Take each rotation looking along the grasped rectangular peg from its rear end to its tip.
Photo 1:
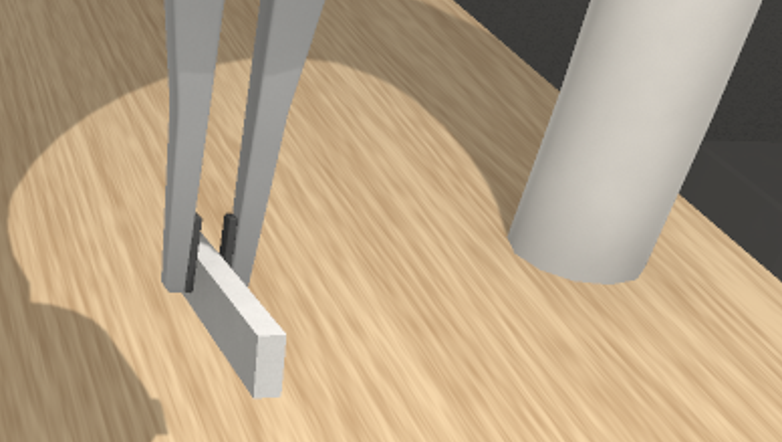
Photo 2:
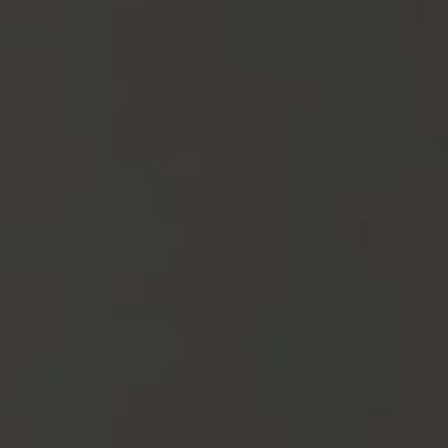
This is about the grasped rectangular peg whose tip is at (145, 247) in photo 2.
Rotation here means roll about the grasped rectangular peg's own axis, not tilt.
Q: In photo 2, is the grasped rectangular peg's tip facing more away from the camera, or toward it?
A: Away
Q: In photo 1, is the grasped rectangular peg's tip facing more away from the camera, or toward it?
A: Toward
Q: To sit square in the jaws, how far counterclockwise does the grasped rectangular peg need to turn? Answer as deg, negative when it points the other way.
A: 5
